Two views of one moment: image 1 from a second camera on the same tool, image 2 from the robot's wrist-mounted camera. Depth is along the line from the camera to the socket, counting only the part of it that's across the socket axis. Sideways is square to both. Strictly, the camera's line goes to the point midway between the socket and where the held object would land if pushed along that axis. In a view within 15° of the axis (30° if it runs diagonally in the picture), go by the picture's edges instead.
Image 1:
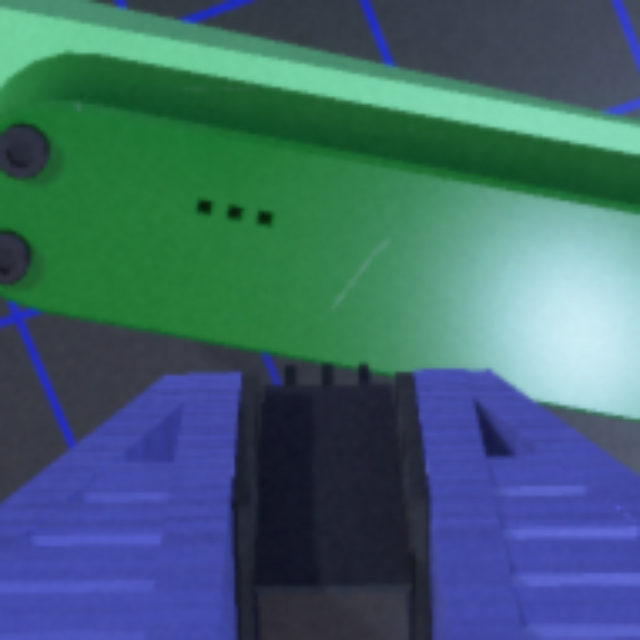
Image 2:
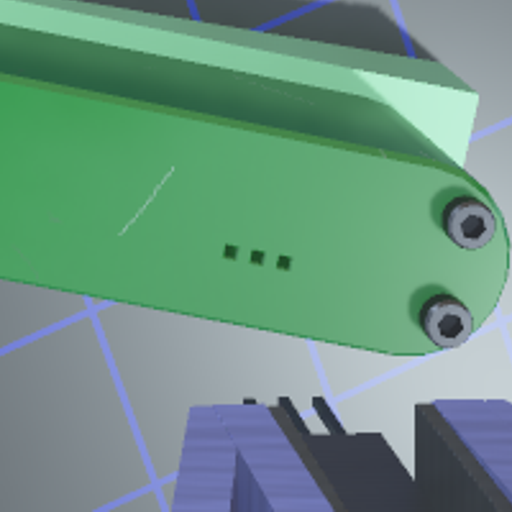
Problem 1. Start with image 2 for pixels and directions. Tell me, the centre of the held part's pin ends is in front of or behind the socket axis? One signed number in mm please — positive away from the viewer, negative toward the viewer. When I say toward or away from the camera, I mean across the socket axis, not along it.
-6.0
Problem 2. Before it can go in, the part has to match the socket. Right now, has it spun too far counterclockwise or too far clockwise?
counterclockwise
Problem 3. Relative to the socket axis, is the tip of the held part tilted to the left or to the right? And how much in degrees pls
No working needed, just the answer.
0°
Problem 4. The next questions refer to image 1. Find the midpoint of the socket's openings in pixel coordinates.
(235, 213)
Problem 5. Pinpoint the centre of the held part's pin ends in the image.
(327, 369)
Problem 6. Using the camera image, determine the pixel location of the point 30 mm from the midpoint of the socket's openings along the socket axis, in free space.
(218, 374)
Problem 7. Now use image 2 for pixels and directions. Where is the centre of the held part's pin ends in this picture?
(283, 402)
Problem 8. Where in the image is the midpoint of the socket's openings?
(257, 257)
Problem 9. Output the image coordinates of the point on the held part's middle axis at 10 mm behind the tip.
(343, 499)
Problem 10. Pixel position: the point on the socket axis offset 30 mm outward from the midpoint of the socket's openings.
(420, 488)
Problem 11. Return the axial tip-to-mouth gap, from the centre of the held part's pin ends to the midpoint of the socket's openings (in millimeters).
24.2
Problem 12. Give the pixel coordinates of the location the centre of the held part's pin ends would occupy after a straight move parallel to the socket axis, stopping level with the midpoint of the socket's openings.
(178, 232)
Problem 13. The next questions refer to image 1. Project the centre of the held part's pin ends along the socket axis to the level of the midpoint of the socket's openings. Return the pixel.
(324, 240)
